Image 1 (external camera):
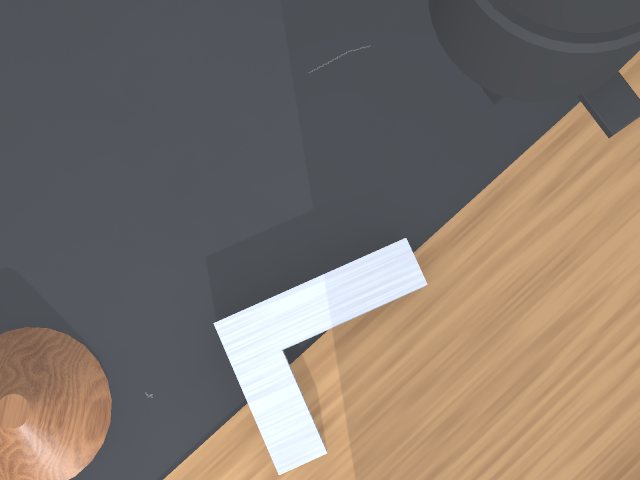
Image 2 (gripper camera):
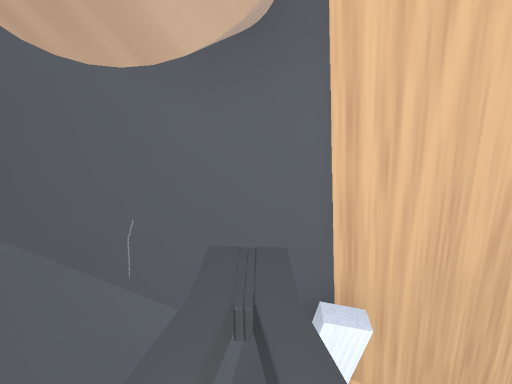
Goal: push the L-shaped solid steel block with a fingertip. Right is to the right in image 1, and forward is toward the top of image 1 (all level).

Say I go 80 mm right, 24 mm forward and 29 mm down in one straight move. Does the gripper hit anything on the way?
Yes
